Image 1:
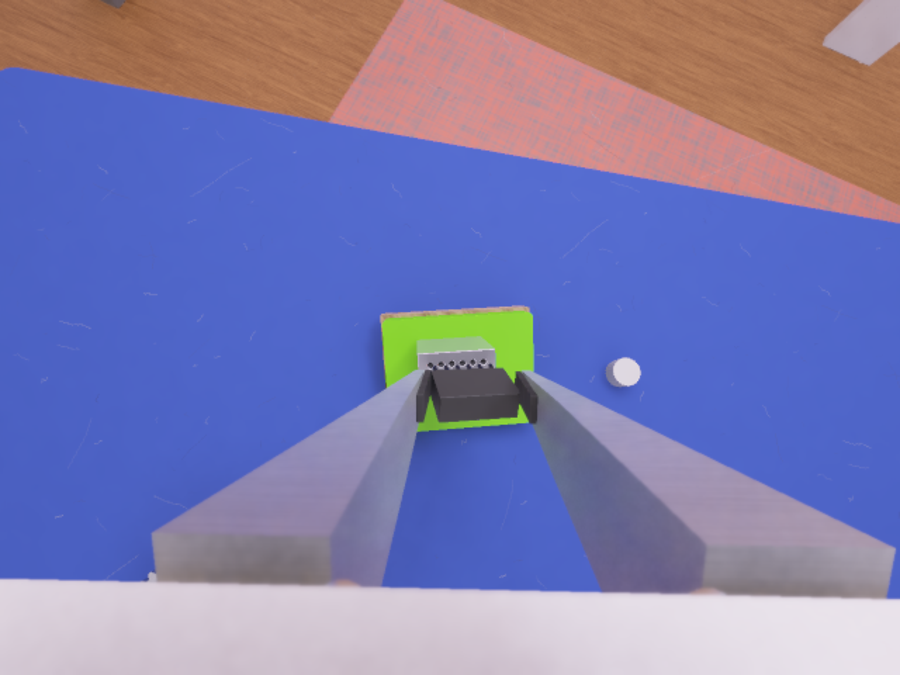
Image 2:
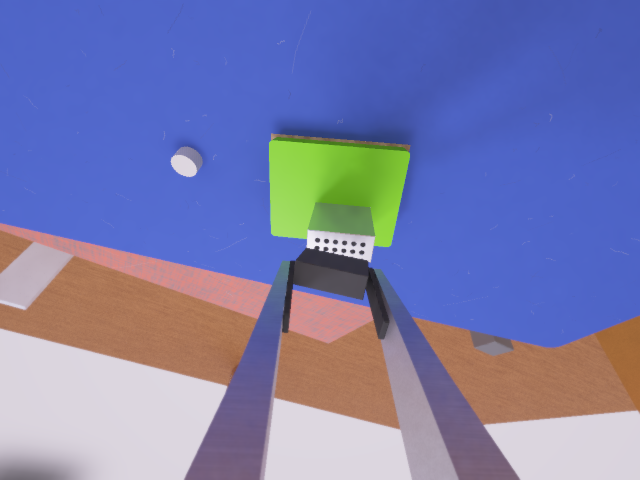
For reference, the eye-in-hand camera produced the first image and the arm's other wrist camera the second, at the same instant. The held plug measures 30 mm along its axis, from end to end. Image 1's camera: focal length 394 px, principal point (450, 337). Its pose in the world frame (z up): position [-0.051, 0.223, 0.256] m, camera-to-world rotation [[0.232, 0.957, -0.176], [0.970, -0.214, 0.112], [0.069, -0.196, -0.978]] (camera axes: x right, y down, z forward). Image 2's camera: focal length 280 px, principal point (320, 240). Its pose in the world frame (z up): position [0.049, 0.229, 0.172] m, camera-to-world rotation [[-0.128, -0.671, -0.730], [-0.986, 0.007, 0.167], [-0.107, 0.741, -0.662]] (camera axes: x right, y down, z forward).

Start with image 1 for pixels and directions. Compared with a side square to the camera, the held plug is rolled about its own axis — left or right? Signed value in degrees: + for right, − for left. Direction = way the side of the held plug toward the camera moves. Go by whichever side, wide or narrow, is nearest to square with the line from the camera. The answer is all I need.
27
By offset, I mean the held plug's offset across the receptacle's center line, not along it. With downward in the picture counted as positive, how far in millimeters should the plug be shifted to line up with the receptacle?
+1.4 mm
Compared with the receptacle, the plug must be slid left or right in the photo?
Left
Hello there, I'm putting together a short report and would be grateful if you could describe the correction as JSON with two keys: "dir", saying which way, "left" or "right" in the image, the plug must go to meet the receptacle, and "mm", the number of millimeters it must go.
{"dir": "left", "mm": 1.0}
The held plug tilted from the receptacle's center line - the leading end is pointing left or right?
left
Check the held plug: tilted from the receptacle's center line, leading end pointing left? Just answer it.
yes
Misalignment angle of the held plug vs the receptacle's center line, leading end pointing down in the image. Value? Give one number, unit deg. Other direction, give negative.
-14
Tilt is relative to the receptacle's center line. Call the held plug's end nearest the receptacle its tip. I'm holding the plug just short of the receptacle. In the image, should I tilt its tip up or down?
Down
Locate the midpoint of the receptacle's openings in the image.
(457, 368)
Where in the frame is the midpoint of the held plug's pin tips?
(462, 371)
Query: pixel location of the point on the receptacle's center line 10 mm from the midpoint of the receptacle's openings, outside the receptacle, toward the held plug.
(459, 373)
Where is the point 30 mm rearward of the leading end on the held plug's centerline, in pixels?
(480, 408)
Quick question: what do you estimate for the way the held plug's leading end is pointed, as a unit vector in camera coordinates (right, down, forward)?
[-0.20, -0.38, 0.90]
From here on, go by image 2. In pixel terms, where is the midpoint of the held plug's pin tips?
(336, 259)
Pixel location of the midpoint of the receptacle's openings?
(339, 246)
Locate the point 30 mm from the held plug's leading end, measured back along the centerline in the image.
(329, 280)
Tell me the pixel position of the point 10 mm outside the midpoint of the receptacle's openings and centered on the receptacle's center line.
(339, 255)
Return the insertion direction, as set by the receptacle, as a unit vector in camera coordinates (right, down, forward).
[0.09, -0.47, 0.88]
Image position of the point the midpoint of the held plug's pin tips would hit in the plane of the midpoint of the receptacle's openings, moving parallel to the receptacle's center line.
(337, 248)
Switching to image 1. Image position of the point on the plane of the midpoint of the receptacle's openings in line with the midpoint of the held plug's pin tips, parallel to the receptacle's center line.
(459, 366)
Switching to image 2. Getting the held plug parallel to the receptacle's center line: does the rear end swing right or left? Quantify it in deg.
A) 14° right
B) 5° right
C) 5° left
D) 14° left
B
